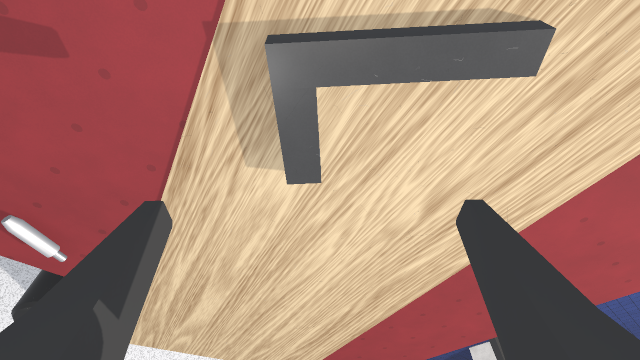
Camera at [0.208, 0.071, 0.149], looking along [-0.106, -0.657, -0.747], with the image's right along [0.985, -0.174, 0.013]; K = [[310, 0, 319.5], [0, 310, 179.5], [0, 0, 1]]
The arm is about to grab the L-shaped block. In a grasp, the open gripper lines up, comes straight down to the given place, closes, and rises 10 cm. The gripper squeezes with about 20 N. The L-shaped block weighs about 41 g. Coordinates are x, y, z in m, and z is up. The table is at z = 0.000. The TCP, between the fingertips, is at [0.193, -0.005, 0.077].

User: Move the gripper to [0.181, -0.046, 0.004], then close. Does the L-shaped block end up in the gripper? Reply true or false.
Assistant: true
